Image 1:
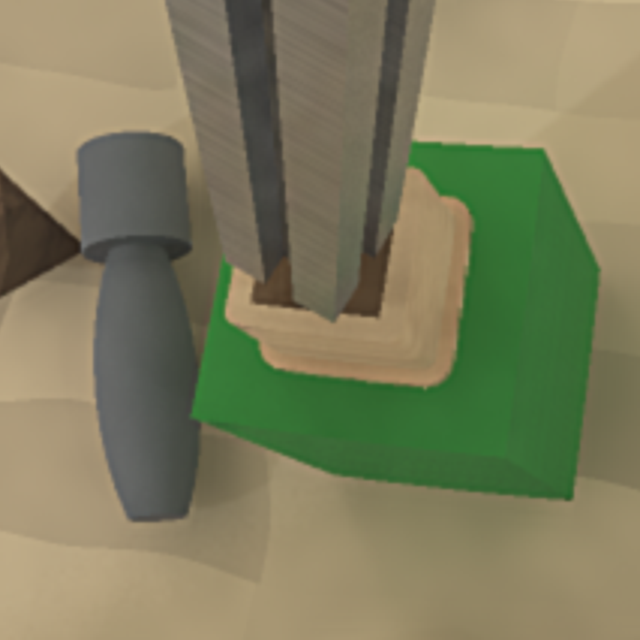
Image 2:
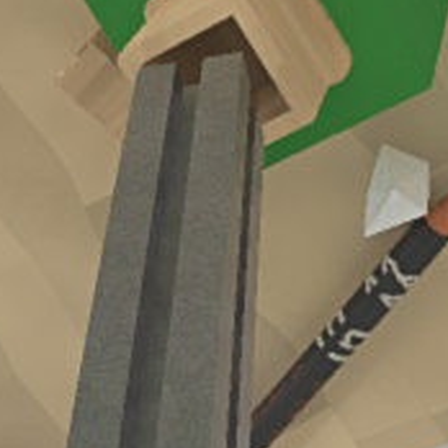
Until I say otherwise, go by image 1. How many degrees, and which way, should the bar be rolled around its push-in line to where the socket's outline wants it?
21° counterclockwise.
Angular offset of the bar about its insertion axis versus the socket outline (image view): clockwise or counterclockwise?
clockwise
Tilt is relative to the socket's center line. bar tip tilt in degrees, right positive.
-15
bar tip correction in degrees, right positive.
15
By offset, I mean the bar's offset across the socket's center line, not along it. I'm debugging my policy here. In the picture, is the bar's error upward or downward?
Downward
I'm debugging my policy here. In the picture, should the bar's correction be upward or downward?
Upward
